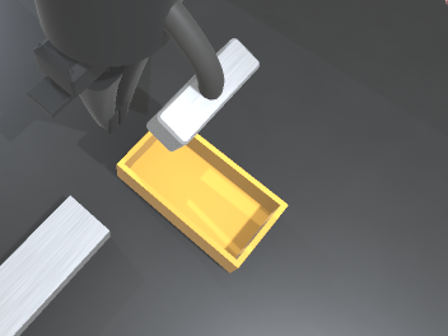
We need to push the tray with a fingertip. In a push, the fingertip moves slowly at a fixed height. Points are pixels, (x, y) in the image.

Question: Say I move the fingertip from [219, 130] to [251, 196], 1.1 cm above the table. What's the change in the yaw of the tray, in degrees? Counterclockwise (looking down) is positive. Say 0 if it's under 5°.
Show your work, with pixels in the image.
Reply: In the image, it goes mostly down.
The center of mass is at [197, 191].
The push's line passes right of the center of mass.
Pushing down, right of the center of mass, turns it clockwise.
Answer: -17
